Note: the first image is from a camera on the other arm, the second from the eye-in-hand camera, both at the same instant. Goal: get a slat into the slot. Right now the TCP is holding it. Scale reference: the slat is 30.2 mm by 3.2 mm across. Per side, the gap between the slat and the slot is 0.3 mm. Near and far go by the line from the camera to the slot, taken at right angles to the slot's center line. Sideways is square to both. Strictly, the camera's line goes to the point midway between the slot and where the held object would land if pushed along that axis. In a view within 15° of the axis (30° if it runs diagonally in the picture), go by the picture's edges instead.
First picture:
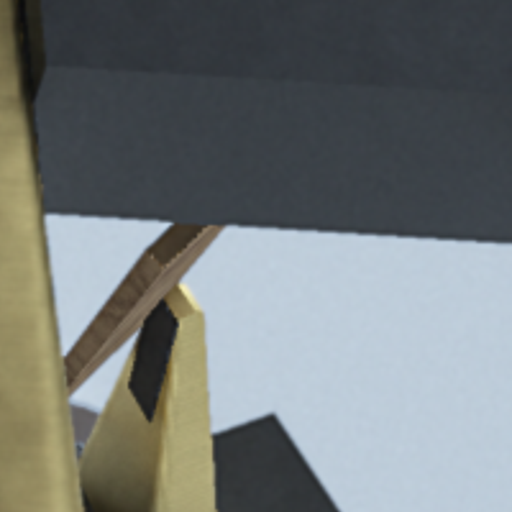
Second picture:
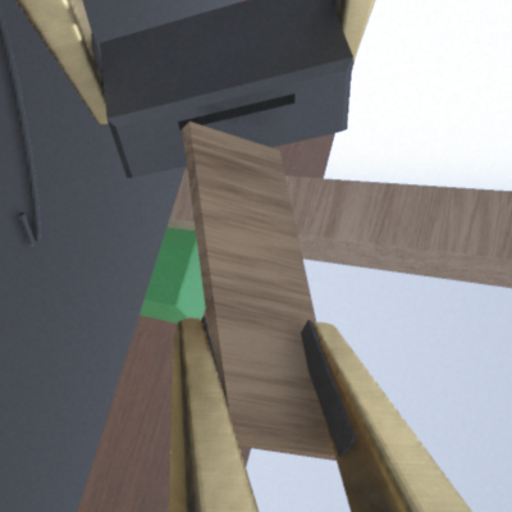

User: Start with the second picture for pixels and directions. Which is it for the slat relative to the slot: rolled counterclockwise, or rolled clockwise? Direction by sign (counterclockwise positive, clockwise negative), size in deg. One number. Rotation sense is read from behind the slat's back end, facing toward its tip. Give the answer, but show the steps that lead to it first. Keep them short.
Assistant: Across its tip, its midline runs from x=185, y=124 to x=275, y=153
Matched to the slot, that would run from x=175, y=150 to x=290, y=127
So it's rolled about 43° clockwise
Answer: -43

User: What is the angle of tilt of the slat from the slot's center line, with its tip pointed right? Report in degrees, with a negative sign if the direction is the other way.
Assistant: 2

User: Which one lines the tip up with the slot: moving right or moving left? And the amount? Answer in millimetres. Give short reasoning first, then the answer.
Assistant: Tip at x=231, y=139, slot at x=235, y=112
Gap along the axis ≈ 7.3 mm
Pushed straight in, it lands at x=227, y=120
Its miss has a component of 9.6 px left
Scale that way ≈ 3.86 px/mm
Offset = 9.6 / 3.86 = 2.5 mm
Answer: Right, 2.5 mm

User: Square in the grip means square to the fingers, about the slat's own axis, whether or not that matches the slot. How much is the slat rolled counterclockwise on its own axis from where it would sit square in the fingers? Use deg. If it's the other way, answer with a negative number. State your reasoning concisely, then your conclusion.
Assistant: Across its tip, its midline runs from x=185, y=124 to x=275, y=153
Square in the fingers, that would run from x=176, y=137 to x=286, y=140
So it's rolled about 22° clockwise
Answer: -22

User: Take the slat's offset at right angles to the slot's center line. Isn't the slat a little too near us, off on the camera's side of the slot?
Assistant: No

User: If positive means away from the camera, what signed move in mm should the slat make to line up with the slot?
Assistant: -2.0 mm

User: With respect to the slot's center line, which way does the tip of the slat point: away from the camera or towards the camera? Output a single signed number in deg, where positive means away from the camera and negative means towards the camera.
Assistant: -3
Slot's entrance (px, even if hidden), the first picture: x=266, y=178
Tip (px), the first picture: x=228, y=188
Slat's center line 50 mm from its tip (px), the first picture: x=126, y=314
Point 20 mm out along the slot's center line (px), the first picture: x=222, y=247
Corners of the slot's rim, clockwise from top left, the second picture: x=177, y=121, x=295, y=93, x=295, y=103, x=179, y=130
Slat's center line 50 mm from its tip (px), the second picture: x=260, y=303
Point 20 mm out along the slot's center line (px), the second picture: x=248, y=167
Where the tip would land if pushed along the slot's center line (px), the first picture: x=244, y=161
